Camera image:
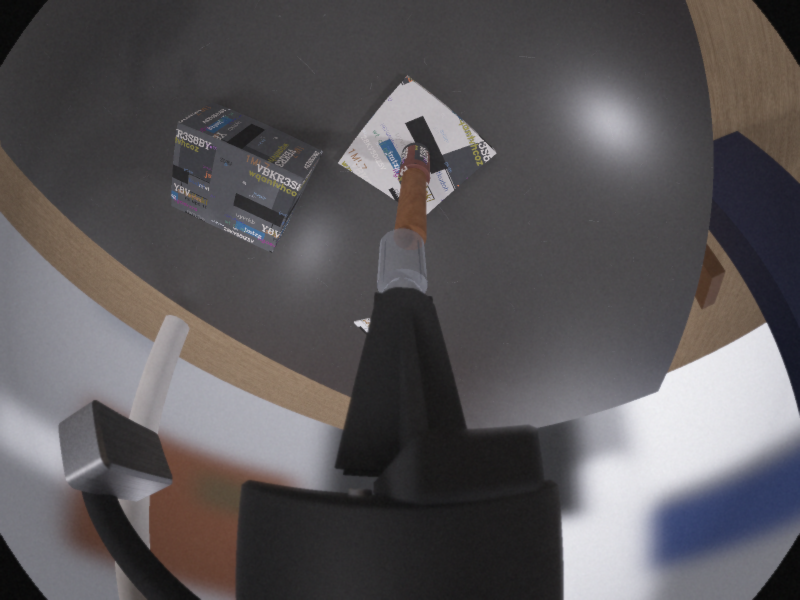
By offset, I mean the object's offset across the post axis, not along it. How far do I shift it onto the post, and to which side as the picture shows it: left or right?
3 mm to the right
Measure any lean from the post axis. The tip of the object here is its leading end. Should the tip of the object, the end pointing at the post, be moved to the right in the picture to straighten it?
Yes
